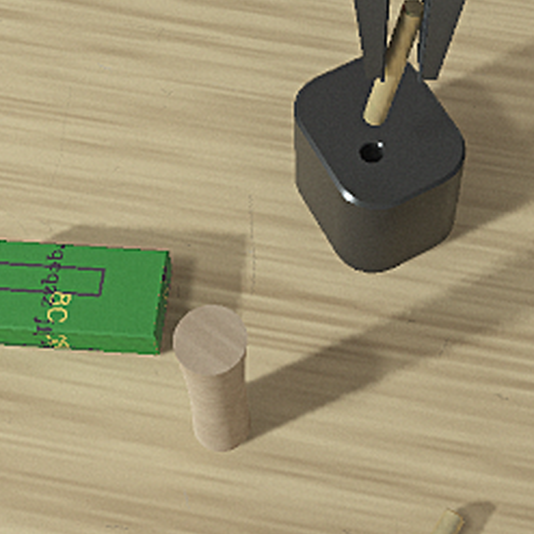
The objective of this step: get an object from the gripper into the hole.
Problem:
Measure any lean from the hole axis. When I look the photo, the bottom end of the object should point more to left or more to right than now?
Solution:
right

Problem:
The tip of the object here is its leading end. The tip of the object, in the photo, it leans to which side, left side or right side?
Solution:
left

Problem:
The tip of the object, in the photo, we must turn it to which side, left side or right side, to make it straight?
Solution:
right
